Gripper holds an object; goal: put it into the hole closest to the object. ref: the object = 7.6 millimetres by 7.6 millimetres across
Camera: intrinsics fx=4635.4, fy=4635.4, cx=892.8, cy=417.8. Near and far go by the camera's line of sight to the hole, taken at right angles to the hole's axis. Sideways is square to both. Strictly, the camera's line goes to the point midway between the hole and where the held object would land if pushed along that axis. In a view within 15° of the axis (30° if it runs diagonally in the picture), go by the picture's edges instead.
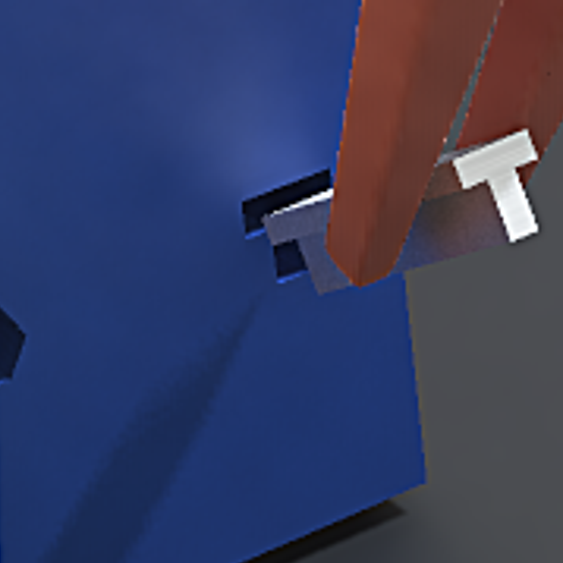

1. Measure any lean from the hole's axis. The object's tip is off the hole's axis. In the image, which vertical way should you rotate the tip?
Up

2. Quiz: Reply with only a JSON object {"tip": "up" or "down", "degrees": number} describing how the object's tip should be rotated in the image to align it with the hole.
{"tip": "up", "degrees": 25}

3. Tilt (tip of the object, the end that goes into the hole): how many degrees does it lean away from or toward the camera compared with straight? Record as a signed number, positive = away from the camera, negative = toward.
17°

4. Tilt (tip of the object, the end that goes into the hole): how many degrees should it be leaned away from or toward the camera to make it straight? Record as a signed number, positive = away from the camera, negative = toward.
-17°
